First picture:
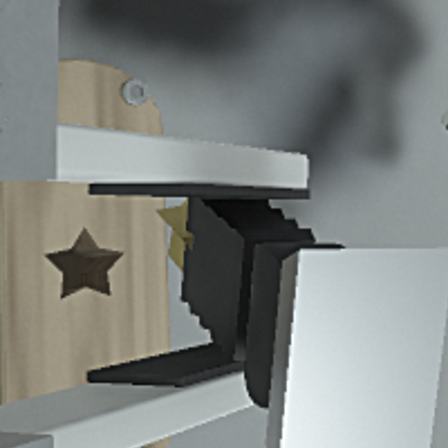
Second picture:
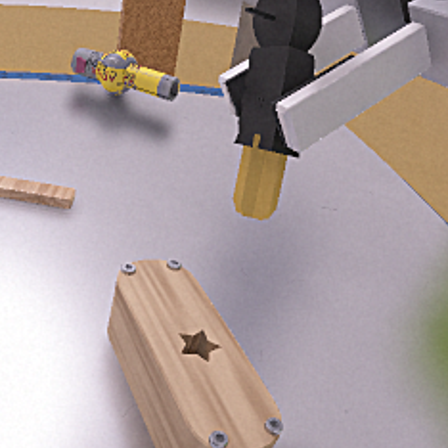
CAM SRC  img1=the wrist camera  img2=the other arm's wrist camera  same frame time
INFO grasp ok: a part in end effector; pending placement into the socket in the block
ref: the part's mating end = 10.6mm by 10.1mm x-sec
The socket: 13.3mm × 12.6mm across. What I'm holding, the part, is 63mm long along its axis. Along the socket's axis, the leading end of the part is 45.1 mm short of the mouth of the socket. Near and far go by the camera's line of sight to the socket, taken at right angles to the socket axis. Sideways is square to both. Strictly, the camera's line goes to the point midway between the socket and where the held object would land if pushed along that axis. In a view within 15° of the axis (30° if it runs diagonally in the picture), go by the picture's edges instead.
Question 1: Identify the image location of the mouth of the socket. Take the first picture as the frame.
(85, 265)
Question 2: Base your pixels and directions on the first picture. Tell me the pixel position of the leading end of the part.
(190, 218)
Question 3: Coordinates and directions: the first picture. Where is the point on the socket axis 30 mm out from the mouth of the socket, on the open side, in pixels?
(150, 254)
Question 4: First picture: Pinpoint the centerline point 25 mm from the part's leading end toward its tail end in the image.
(239, 265)
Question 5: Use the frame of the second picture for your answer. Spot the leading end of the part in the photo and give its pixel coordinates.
(252, 216)
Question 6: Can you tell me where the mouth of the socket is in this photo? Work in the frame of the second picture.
(198, 345)
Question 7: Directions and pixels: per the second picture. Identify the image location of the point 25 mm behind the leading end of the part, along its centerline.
(273, 108)
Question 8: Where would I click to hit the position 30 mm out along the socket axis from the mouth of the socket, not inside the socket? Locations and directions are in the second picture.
(227, 259)
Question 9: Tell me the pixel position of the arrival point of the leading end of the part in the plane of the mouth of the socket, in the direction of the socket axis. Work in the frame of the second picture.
(204, 355)
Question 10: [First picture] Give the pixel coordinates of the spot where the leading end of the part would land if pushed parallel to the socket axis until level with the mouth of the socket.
(84, 242)
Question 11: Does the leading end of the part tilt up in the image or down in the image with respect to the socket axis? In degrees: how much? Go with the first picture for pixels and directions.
16° up
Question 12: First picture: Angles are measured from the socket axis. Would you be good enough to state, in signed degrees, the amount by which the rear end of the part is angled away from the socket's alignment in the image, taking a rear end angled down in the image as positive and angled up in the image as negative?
+16°
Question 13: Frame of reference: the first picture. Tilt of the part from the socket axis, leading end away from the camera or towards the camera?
Away
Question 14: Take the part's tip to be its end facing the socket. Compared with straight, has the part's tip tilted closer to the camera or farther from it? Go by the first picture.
Farther from the camera.
